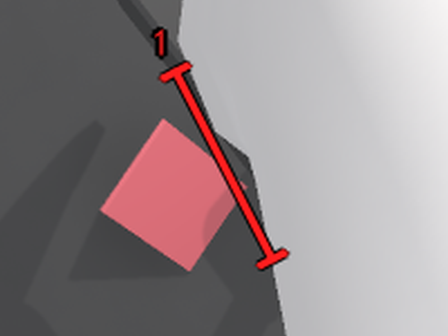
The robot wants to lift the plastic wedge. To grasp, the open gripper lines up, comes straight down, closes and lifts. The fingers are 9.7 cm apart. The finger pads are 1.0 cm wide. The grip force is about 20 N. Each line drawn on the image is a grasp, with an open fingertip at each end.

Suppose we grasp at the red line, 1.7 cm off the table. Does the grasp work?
No.
